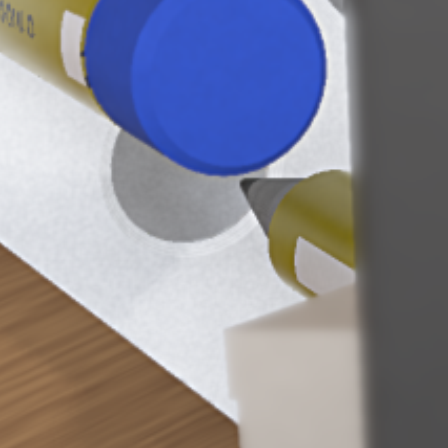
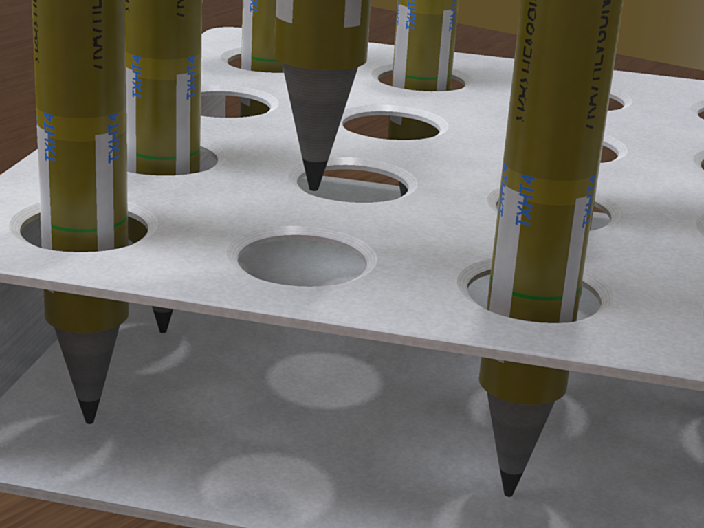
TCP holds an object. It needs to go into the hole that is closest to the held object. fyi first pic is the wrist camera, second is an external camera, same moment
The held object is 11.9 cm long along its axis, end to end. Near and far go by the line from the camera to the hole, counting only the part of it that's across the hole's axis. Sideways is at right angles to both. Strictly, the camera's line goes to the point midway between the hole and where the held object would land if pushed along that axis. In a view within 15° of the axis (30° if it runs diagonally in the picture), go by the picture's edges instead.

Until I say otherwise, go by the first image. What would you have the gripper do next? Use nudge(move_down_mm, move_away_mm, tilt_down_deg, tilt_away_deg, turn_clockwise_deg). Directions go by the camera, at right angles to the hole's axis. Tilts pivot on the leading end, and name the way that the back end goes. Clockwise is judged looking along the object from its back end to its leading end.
nudge(1.2, -1.3, 0, 0, 0)
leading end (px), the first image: (244, 183)
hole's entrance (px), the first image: (196, 165)
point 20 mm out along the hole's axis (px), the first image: (259, 203)
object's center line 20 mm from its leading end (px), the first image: (316, 226)
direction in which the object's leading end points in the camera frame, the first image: [-0.57, -0.29, 0.77]
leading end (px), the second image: (313, 189)
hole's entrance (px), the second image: (302, 254)
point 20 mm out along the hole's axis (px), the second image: (307, 145)
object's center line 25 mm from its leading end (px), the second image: (321, 45)
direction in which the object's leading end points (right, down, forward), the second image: [-0.06, 0.91, 0.40]
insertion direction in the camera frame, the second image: [-0.06, 0.91, 0.40]
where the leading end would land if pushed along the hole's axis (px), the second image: (310, 252)
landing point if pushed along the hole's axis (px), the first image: (208, 162)
